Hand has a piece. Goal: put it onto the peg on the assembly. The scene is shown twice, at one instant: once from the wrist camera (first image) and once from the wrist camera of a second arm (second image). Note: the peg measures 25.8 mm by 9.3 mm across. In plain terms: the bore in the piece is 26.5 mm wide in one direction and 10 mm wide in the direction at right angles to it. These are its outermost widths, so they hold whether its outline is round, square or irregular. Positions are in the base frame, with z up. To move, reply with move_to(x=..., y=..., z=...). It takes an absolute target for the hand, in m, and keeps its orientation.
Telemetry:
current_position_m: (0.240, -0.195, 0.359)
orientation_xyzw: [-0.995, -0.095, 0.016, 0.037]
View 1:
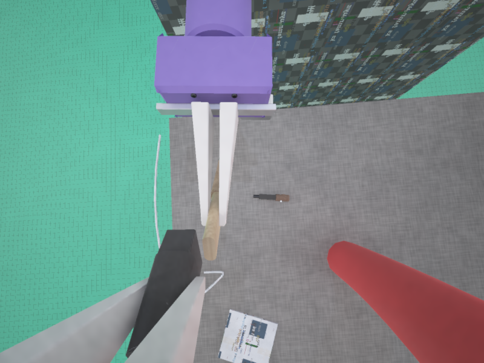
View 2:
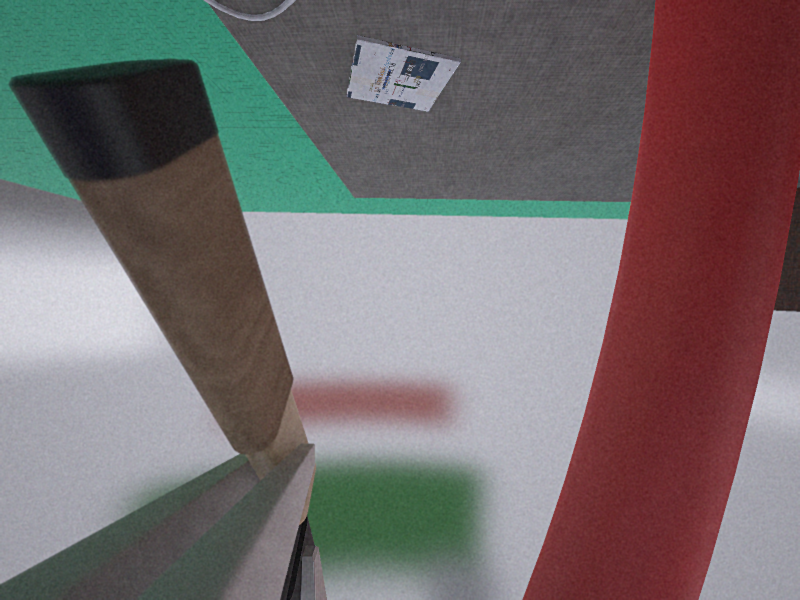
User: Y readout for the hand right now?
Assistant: -0.195 m
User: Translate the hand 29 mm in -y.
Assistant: move_to(x=0.240, y=-0.224, z=0.359)
